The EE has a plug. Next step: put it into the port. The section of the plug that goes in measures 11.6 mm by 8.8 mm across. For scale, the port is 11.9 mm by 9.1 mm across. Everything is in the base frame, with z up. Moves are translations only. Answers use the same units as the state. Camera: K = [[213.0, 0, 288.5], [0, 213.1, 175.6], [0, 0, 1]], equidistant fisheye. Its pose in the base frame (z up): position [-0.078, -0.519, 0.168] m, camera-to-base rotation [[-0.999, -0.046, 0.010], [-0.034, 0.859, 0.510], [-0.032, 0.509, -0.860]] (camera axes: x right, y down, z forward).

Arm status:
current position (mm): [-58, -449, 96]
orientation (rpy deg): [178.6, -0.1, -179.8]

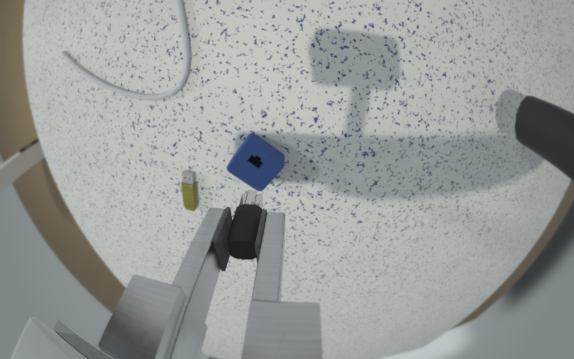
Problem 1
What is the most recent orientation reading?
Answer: [178.6, -0.1, -179.8]
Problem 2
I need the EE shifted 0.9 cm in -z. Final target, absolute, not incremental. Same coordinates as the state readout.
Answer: [-58, -449, 87]
